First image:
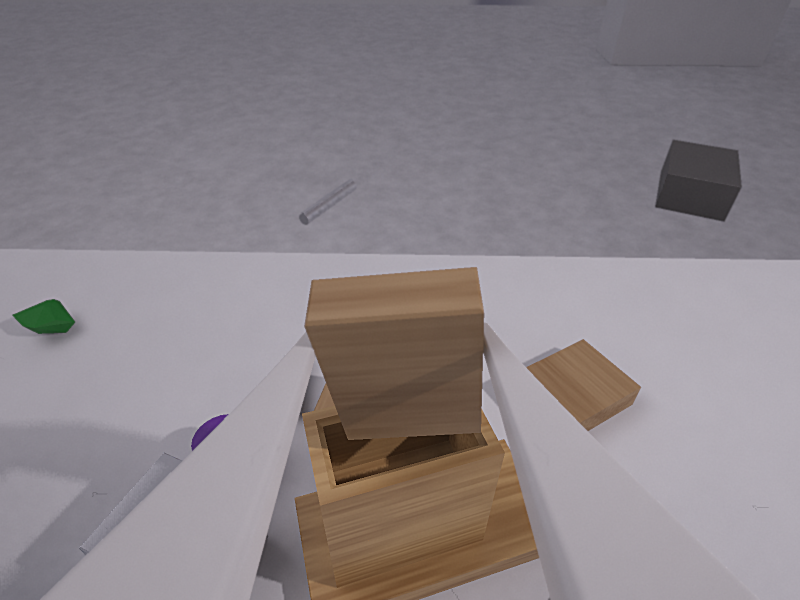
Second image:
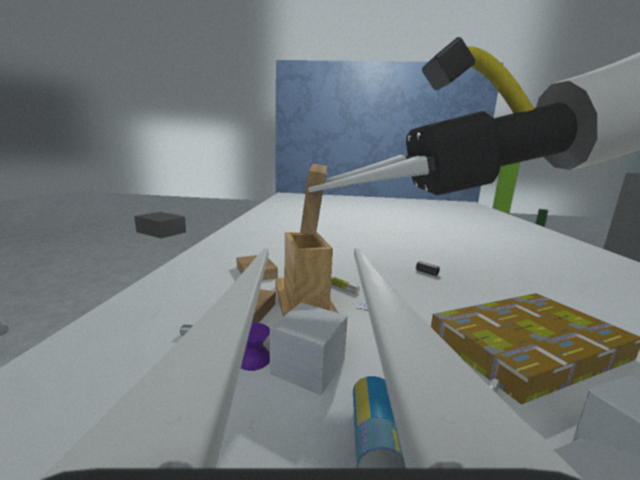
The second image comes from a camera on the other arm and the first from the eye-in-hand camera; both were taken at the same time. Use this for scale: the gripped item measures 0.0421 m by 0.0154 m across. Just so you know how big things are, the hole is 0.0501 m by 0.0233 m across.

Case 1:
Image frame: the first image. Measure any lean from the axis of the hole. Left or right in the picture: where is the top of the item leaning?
Left

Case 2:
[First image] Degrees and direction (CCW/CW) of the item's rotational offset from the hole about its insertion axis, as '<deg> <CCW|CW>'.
17 CW

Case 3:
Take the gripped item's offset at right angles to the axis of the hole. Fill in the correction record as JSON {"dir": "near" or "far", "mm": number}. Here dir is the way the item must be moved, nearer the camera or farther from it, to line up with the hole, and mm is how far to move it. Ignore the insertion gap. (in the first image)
{"dir": "far", "mm": 2.0}

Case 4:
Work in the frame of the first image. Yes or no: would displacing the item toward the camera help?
No

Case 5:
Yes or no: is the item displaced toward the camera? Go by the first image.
Yes

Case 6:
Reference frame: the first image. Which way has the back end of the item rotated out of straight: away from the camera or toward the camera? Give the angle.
Toward the camera, 7°

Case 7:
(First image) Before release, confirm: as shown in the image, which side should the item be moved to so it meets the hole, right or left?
Left

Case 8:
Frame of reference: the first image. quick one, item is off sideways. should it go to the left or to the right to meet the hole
to the left

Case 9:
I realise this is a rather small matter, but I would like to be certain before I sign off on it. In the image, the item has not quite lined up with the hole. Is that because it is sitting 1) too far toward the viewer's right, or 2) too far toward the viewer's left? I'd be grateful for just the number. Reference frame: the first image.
1
